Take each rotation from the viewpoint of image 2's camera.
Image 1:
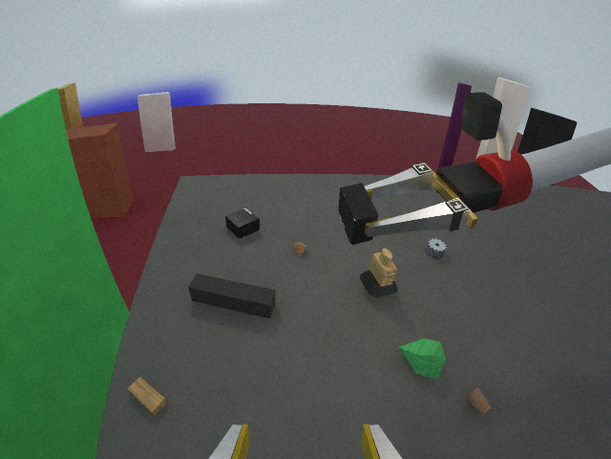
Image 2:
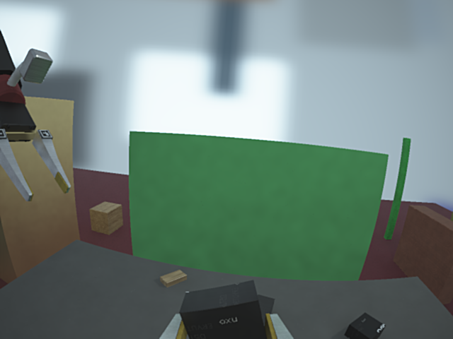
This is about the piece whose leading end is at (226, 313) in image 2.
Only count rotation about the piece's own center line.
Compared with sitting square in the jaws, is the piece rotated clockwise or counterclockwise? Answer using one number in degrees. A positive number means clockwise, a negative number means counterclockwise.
-12.7
